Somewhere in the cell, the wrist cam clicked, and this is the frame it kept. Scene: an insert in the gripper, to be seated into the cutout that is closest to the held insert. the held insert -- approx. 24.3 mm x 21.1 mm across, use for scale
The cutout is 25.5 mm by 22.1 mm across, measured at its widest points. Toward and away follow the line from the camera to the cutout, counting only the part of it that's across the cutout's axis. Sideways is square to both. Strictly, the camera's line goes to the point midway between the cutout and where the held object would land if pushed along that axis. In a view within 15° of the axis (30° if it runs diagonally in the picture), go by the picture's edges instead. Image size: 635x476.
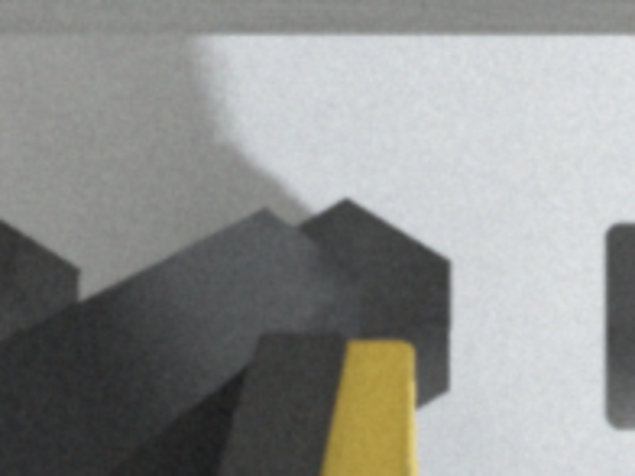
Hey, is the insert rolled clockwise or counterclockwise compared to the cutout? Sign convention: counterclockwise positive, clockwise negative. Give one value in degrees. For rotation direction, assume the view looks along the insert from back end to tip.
0
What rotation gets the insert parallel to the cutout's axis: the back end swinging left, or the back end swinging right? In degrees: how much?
right, 10°
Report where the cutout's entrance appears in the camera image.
[343, 325]
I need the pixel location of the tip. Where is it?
[259, 335]
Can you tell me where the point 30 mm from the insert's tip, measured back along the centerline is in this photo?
[104, 448]
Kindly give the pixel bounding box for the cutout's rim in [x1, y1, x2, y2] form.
[235, 204, 451, 448]
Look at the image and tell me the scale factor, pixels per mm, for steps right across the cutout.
9.8
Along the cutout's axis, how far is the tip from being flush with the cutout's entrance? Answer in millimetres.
3.6 mm
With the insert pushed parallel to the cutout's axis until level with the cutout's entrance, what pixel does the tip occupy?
[268, 322]
